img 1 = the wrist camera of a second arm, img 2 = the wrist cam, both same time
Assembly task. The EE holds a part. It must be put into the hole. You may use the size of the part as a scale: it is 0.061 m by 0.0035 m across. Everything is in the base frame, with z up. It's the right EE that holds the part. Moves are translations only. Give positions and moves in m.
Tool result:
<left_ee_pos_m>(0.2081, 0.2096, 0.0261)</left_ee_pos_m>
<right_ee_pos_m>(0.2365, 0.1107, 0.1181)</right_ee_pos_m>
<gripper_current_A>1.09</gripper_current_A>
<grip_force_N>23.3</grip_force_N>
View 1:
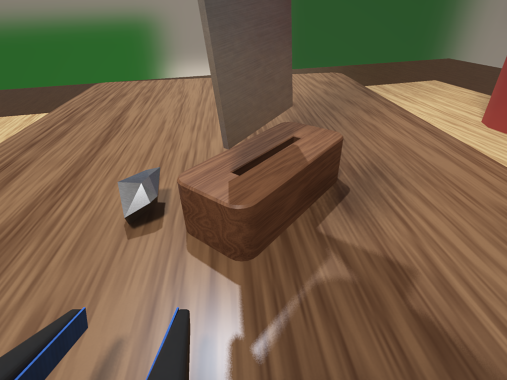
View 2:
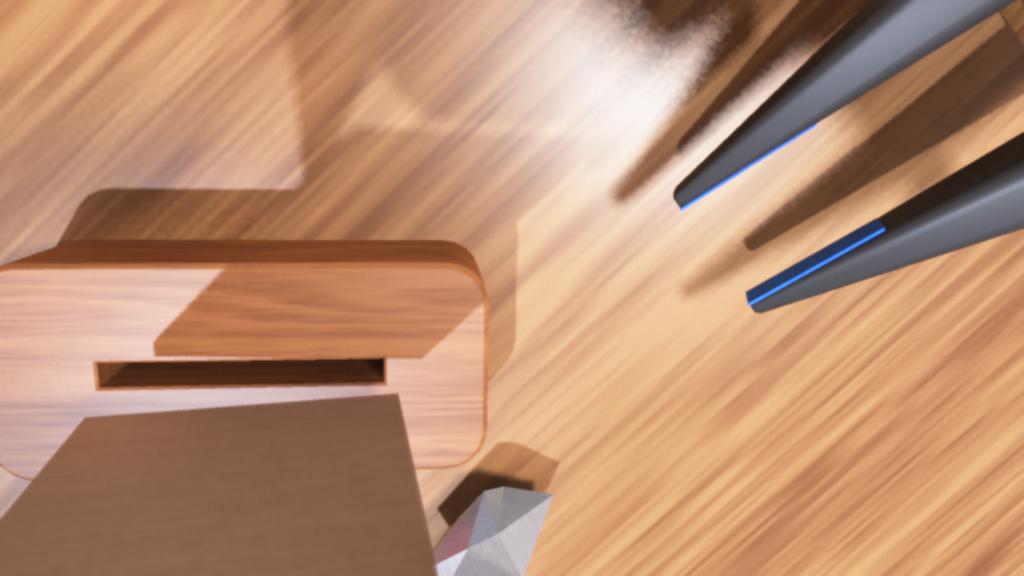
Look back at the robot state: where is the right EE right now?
(0.2365, 0.1107, 0.1181)

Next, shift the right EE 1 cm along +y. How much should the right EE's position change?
(0.0000, 0.0100, 0.0000)
